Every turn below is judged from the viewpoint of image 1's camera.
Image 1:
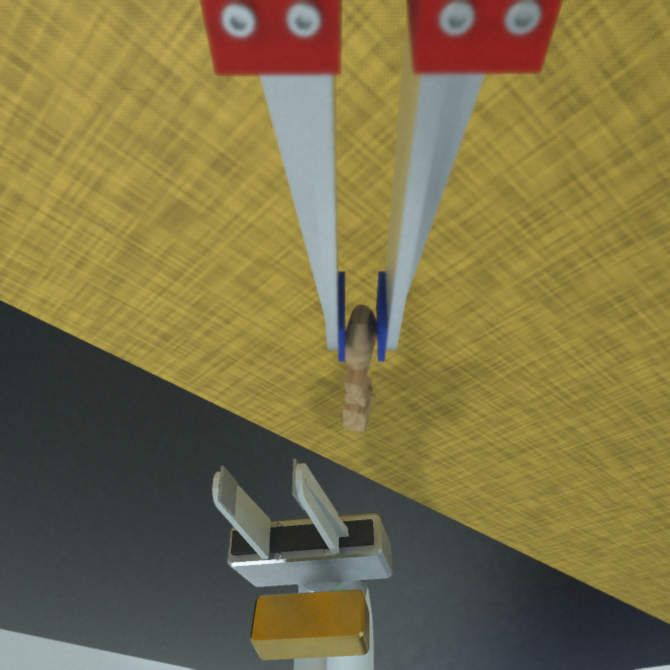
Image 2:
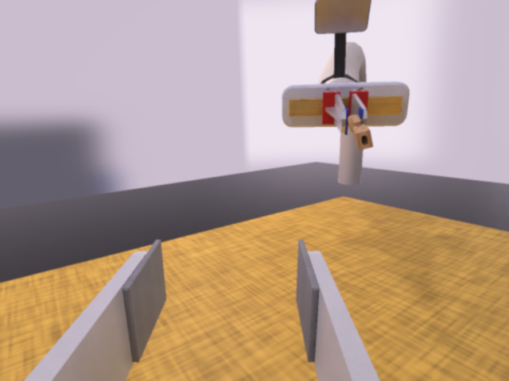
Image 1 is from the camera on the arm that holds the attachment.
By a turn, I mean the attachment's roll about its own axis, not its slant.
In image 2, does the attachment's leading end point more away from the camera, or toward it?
Toward

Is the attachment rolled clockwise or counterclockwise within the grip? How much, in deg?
Clockwise, 15 deg

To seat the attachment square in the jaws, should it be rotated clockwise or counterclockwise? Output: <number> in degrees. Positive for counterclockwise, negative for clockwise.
+15
